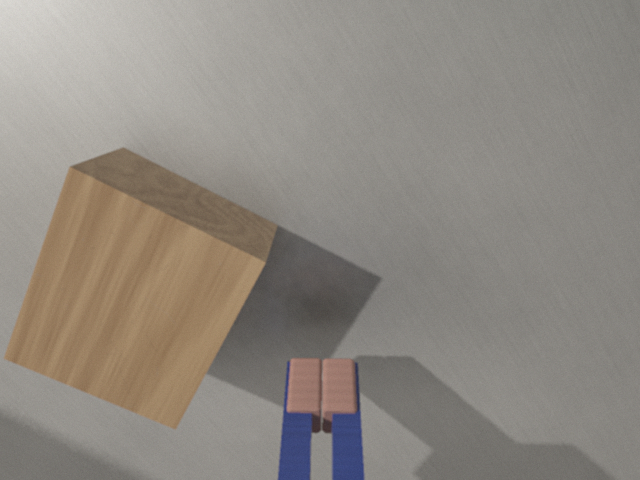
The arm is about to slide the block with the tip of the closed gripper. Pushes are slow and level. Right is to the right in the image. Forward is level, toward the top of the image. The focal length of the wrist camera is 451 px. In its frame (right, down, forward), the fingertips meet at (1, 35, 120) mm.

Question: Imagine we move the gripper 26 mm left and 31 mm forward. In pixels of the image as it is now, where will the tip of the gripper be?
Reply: (215, 264)

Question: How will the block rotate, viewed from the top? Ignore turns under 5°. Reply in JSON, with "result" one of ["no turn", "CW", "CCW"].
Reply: {"result": "CCW"}

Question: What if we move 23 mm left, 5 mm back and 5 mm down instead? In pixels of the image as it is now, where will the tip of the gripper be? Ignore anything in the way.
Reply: (242, 373)
